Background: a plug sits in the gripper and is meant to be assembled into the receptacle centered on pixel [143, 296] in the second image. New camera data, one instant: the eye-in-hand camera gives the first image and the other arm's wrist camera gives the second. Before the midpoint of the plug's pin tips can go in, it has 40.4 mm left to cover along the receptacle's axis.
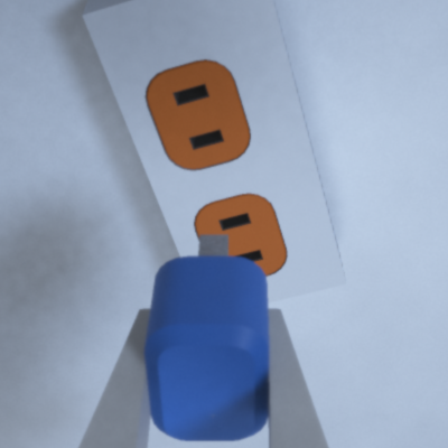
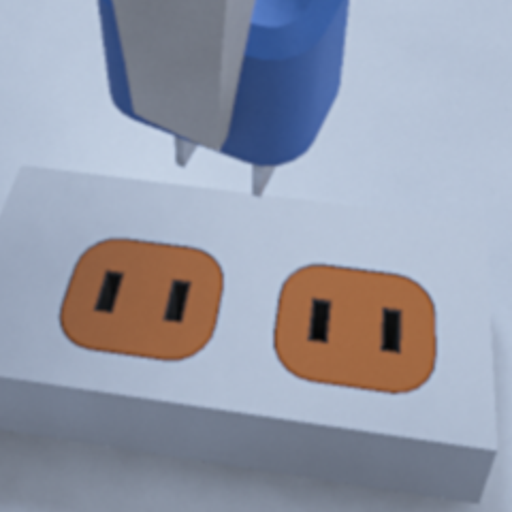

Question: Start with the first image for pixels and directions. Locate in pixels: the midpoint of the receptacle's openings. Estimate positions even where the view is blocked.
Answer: (199, 117)

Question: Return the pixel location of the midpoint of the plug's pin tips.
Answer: (215, 259)

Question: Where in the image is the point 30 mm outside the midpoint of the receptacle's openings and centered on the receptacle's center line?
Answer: (197, 175)

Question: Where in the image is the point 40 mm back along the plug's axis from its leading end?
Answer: (208, 387)

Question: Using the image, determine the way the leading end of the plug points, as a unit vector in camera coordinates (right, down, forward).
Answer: [0.00, -0.62, 0.78]

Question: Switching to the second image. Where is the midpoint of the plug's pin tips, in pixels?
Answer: (226, 167)

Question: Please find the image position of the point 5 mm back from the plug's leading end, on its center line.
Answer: (226, 146)

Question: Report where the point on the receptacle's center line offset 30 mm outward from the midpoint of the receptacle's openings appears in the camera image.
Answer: (130, 192)

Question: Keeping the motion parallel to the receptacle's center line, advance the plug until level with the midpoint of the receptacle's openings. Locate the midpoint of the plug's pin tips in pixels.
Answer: (229, 312)

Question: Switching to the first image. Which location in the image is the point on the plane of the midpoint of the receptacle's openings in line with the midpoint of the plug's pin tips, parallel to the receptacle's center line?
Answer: (214, 173)

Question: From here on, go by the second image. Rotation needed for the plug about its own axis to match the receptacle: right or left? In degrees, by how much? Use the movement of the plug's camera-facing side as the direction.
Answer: Right, 16°

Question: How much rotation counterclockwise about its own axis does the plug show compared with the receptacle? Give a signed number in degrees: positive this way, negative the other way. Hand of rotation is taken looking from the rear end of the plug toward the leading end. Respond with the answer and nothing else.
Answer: -16

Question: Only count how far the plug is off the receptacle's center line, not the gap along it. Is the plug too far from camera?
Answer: No

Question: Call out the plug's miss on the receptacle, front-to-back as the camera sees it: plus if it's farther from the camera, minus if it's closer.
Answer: -5.2 mm

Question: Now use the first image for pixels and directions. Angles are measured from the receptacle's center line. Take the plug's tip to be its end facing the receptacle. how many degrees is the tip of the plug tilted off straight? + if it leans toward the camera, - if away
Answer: +2°
